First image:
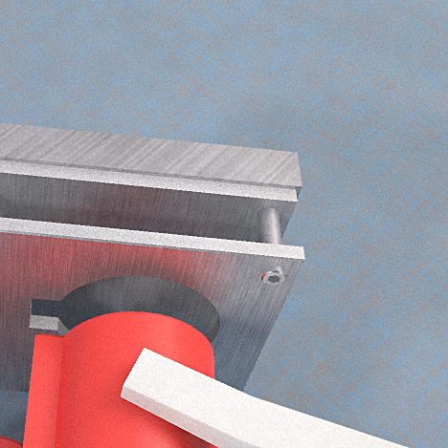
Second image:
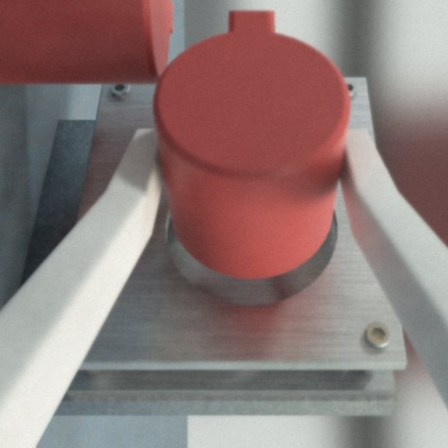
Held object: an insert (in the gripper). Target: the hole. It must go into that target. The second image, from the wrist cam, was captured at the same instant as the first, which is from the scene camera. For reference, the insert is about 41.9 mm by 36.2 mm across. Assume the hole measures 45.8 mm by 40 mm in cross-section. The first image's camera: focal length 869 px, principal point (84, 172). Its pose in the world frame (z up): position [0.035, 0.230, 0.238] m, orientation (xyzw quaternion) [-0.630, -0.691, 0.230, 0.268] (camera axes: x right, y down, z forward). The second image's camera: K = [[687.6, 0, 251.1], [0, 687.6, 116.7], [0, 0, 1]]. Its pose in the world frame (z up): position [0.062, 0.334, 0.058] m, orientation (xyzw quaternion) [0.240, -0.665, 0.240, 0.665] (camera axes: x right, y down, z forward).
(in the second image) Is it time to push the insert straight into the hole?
Yes. It's lined up and straight, so push it straight in.
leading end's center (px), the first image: (136, 350)
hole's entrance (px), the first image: (136, 323)
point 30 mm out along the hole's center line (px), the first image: (133, 441)
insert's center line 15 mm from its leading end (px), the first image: (134, 409)
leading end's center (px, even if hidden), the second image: (251, 207)
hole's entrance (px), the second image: (251, 224)
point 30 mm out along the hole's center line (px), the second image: (251, 146)
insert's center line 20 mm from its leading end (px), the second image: (251, 154)
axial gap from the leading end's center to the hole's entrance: 7.4 mm
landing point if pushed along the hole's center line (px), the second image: (251, 224)
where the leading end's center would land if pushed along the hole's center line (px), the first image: (136, 323)
